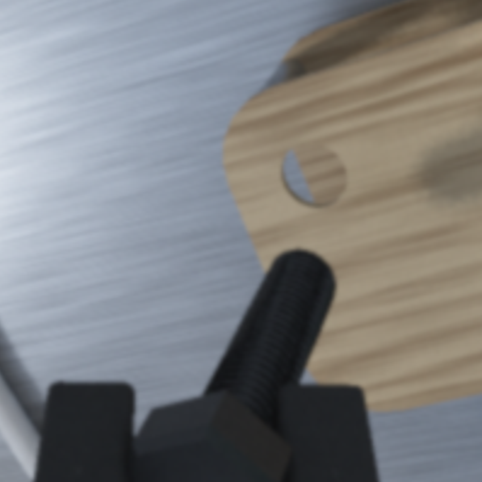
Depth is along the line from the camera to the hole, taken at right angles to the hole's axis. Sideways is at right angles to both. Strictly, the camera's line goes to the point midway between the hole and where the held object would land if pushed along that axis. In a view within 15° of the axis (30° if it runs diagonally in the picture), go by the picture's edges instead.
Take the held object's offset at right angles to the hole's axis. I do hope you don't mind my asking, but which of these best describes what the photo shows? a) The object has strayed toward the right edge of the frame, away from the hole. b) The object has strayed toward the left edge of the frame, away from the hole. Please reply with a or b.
a

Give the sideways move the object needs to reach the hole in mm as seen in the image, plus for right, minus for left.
-5.7 mm

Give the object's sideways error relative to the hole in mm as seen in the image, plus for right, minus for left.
+5.7 mm

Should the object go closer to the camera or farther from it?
Closer

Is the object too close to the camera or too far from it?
Too far

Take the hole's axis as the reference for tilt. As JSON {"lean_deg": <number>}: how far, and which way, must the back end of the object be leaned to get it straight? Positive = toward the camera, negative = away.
{"lean_deg": -2}
